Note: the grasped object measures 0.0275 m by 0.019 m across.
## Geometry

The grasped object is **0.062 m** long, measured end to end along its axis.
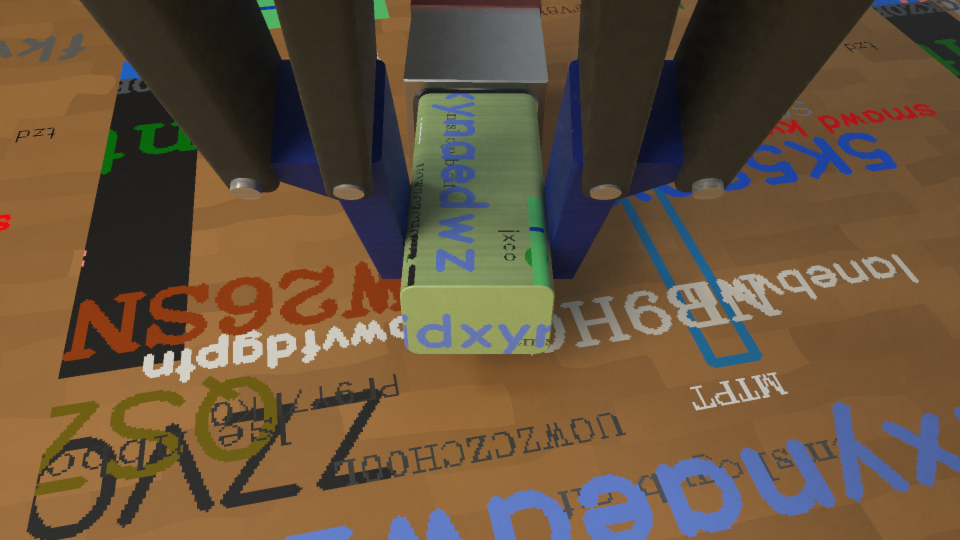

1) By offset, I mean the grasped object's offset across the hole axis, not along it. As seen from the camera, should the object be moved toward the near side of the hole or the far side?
far
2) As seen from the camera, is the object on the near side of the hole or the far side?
near
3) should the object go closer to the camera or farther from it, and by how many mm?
farther from the camera, 5.6 mm
